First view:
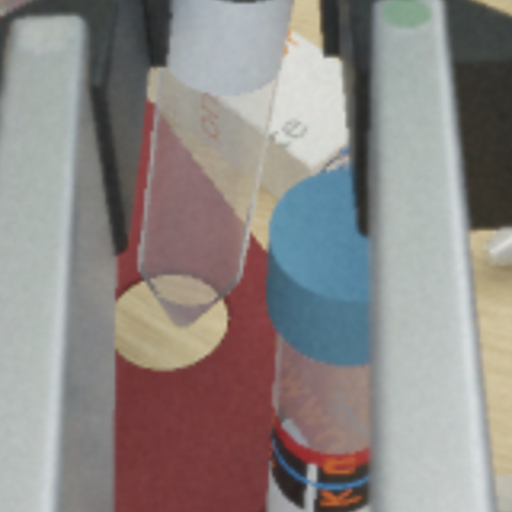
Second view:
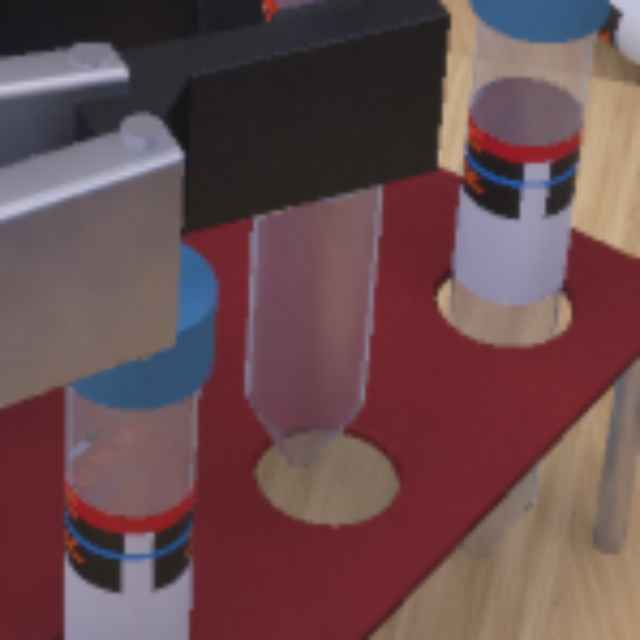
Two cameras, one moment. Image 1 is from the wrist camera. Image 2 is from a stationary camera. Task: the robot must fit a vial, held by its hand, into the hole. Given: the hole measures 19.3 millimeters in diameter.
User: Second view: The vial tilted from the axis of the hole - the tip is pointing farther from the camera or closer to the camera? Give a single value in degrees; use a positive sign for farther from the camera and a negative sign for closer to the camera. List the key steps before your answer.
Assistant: If it were straight, the vial would be seen about 46° from end-on
It's seen about 40° from end-on
Its top leans 46 - 40 = 6° closer to the camera, so its tip points farther from the camera
Answer: 6
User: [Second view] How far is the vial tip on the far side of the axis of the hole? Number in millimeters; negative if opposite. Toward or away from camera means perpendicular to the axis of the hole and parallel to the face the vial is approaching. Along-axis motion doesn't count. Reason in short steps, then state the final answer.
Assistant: The second view: tip at [300, 457], hole at [327, 470]
The first view: tip at [182, 317], hole at [168, 315]
Let g be the gap along the axis, d the offset away from the second view's camera, and s the offset to the right in the second view
s ≈ -3.7 mm
In the second view it looks 1.3 mm out along the axis: 0.72 g + 0.7 d = 1.3
In the first view it looks 2.3 mm across the axis (right is positive): -0.85 d + 0.53 s = 2.3
Solving: g = 6.7 mm, d = -5.0 mm
Answer: -5.0
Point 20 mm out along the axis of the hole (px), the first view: [166, 230]
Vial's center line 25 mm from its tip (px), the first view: [198, 211]
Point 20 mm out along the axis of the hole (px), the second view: [335, 360]
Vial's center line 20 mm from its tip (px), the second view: [307, 356]
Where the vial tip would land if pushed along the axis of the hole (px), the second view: [297, 493]
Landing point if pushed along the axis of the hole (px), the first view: [183, 344]
